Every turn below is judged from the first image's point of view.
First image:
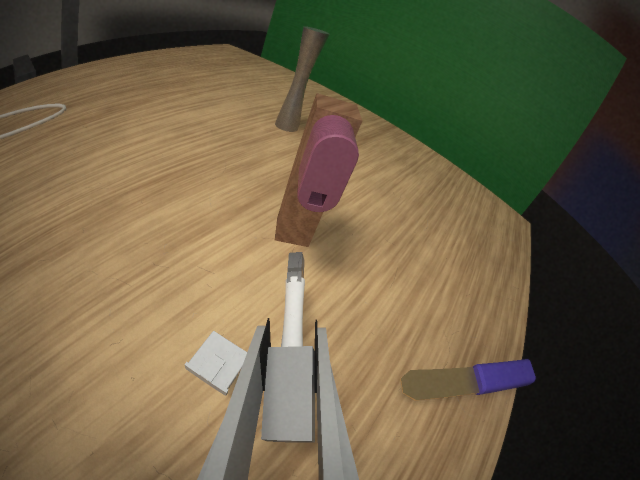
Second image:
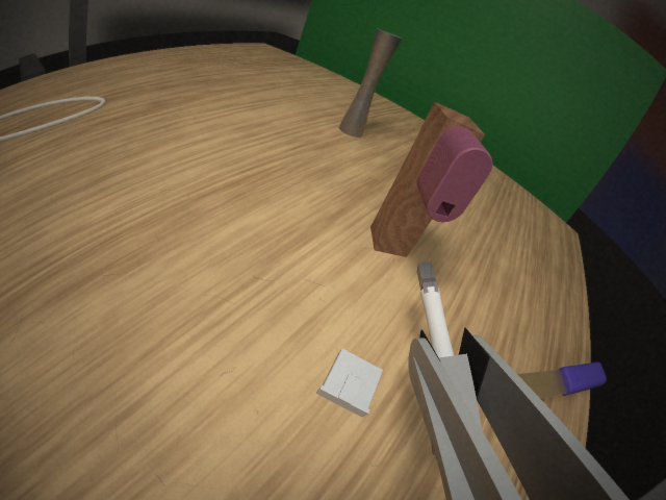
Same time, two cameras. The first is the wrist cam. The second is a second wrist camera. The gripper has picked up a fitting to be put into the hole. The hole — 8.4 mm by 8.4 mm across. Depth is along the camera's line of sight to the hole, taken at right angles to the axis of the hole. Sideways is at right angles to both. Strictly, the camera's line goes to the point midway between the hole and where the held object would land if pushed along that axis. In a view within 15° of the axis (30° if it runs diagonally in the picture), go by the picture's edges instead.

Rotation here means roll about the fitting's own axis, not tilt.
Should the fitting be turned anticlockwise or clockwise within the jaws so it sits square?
clockwise
